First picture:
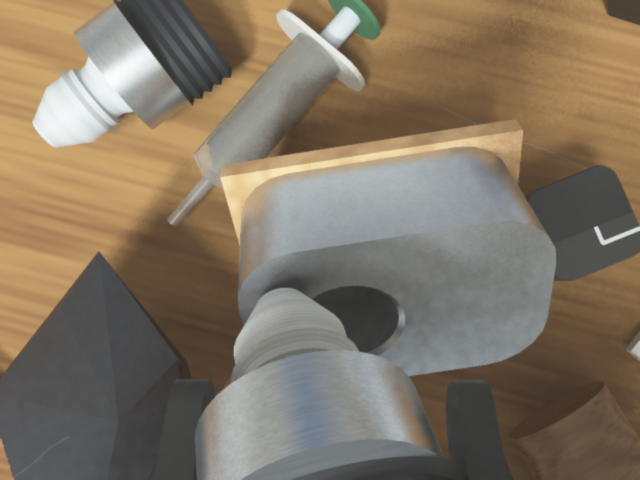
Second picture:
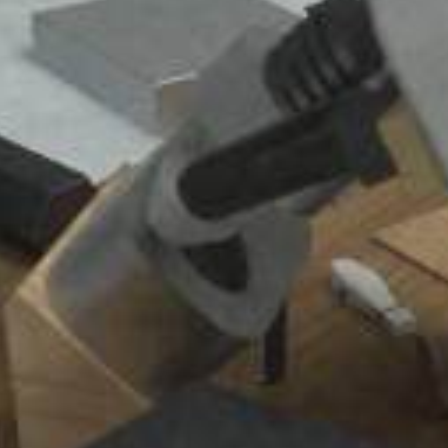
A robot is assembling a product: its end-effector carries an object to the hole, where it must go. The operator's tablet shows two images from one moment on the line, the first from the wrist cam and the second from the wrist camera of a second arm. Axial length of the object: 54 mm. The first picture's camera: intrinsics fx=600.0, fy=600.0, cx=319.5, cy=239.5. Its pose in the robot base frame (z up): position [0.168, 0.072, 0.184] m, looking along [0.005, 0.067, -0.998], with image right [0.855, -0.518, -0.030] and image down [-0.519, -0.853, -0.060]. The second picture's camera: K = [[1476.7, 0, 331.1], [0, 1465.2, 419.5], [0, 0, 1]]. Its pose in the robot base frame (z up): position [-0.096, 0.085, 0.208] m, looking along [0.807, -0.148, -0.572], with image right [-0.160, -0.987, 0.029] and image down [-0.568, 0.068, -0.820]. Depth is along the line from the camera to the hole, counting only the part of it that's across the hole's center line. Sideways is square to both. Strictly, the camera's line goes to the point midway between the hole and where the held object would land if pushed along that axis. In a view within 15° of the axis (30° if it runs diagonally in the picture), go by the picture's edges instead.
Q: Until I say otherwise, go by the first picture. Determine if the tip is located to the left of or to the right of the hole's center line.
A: Left
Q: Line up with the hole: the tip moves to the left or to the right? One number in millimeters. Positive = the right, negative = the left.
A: 12.1
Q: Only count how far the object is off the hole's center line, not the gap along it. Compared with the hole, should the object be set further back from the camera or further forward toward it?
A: Further back
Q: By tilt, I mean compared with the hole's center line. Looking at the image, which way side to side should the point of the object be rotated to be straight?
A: Right
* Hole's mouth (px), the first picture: (349, 326)
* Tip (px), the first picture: (281, 306)
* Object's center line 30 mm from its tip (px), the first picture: (316, 456)
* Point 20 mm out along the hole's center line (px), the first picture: (363, 415)
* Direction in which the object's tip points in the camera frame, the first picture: [-0.21, -0.62, 0.76]
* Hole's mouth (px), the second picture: (215, 248)
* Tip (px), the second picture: (165, 227)
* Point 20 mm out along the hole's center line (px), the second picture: (281, 190)
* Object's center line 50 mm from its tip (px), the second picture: (357, 56)
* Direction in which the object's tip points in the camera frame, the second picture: [-0.72, 0.55, 0.42]
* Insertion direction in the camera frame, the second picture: [-0.68, 0.50, 0.54]
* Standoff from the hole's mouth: 2.8 mm
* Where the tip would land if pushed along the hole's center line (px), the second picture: (156, 235)
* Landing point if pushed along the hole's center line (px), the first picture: (281, 295)
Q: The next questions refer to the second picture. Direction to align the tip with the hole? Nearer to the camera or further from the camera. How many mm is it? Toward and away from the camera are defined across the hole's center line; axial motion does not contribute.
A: Further, 12.7 mm
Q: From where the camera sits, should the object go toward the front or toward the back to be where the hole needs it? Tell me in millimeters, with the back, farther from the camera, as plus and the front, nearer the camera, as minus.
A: +12.7 mm
